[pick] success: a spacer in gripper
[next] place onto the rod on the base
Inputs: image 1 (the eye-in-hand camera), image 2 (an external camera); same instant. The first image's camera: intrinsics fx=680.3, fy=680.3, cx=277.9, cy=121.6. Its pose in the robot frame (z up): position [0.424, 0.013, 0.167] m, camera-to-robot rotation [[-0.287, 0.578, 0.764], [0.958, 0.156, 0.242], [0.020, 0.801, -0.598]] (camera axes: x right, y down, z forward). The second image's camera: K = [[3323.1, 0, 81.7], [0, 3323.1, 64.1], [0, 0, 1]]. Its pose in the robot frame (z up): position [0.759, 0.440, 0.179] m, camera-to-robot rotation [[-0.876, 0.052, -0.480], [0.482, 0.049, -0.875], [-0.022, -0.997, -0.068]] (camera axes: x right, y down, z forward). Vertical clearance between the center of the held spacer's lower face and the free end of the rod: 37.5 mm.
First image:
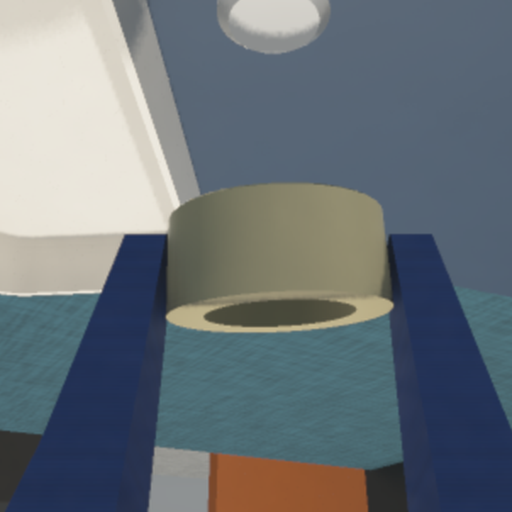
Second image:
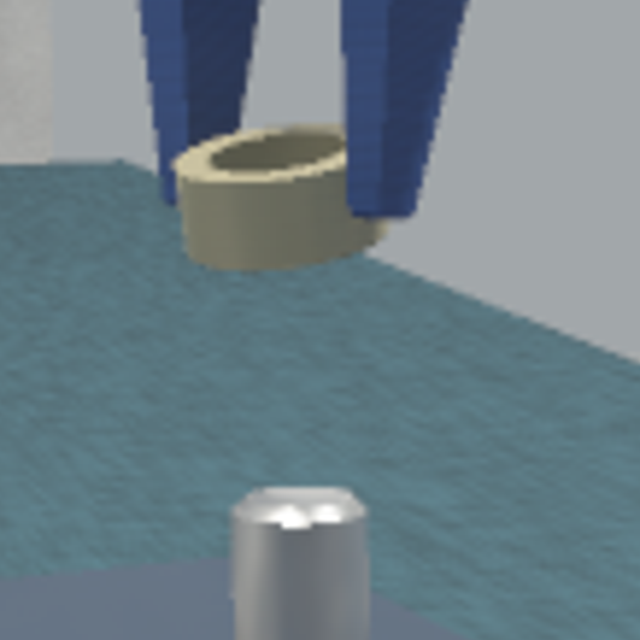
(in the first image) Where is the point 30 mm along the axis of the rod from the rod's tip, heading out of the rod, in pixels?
(277, 169)
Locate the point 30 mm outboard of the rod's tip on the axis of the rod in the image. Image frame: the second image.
(295, 290)
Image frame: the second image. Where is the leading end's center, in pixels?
(288, 239)
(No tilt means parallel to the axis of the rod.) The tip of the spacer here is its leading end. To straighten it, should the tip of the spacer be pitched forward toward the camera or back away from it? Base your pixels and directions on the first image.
The tip should be pitched back away from the camera.
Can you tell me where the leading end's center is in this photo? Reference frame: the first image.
(275, 218)
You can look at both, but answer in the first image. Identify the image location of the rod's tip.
(273, 22)
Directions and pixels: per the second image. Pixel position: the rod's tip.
(299, 496)
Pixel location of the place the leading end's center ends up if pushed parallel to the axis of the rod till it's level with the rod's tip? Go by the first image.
(271, 26)
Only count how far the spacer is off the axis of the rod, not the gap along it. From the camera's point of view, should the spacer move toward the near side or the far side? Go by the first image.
Toward the near side.
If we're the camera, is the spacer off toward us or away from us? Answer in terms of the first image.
away from us
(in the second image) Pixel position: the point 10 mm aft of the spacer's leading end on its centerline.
(279, 173)
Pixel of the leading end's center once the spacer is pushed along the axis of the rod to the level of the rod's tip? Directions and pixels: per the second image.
(292, 497)
